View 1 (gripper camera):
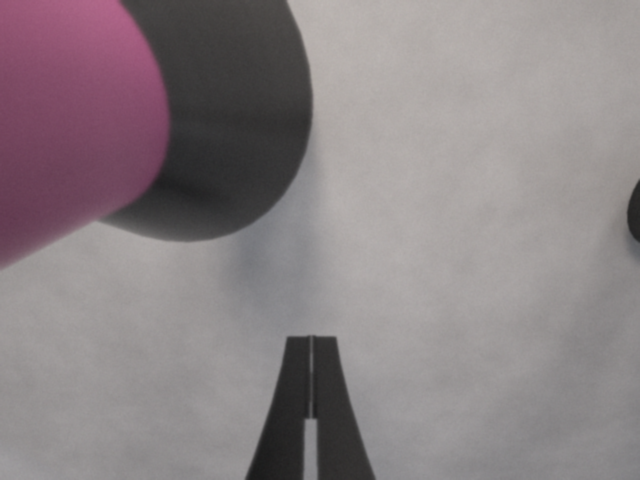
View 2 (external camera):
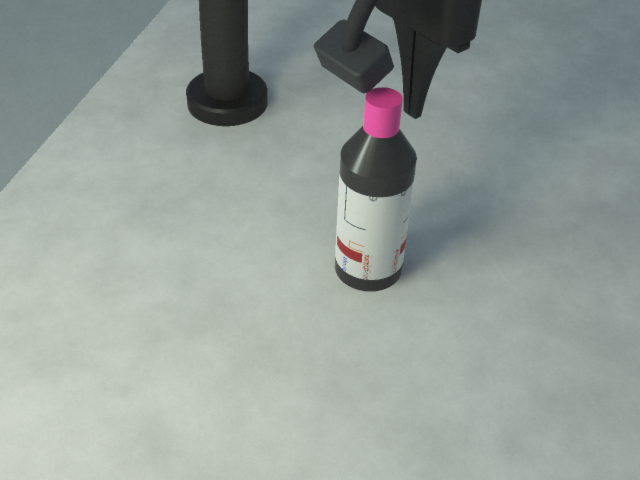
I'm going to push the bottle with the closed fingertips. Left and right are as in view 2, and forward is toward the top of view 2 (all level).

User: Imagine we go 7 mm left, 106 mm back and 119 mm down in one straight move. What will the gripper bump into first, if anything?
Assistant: The bottle
